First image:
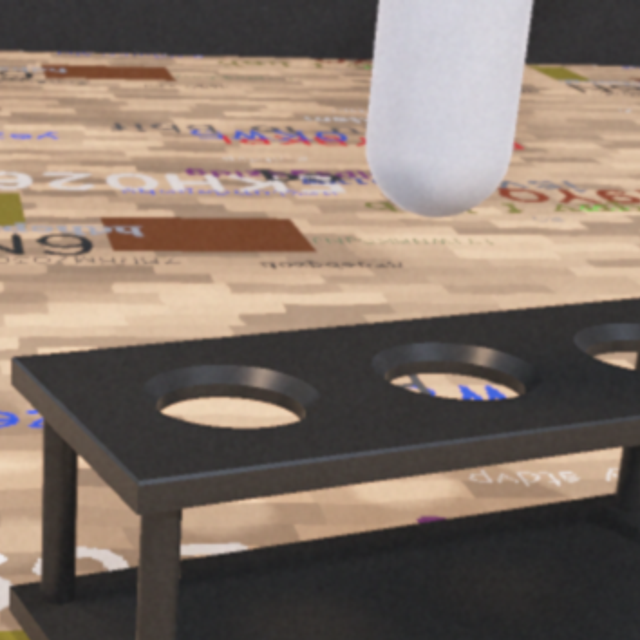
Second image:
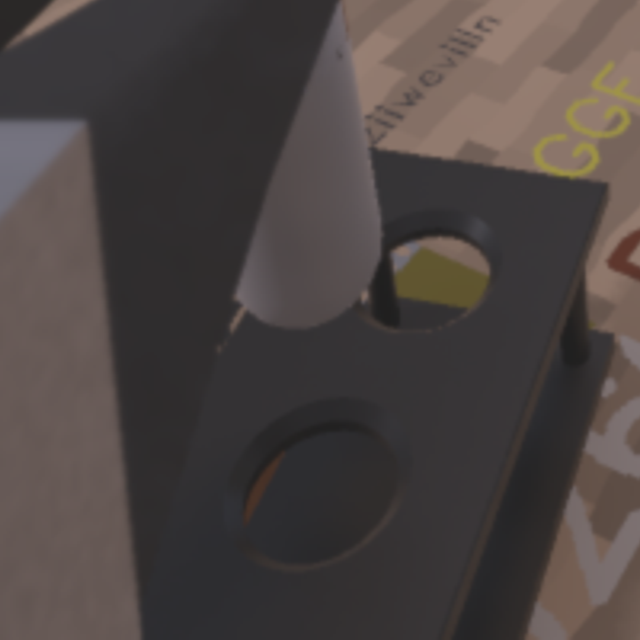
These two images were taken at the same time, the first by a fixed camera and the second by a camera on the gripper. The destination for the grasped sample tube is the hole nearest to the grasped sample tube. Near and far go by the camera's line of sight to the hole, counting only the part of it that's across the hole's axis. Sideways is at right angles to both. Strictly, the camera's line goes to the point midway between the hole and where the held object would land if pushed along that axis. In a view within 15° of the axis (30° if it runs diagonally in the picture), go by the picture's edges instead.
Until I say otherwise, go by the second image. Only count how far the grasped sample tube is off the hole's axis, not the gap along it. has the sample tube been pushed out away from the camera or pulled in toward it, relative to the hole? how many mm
pushed out away from the camera, 7 mm
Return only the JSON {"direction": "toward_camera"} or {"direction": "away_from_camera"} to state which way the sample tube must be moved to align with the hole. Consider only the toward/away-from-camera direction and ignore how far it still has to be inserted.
{"direction": "toward_camera"}
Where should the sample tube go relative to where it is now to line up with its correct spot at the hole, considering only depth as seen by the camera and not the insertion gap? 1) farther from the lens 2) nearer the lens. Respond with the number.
2
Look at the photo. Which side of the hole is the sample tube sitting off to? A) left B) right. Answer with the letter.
B
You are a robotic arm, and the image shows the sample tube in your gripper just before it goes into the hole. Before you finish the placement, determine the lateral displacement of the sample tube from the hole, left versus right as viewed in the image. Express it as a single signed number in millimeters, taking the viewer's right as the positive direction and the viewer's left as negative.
+3 mm
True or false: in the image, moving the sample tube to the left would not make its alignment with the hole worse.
True
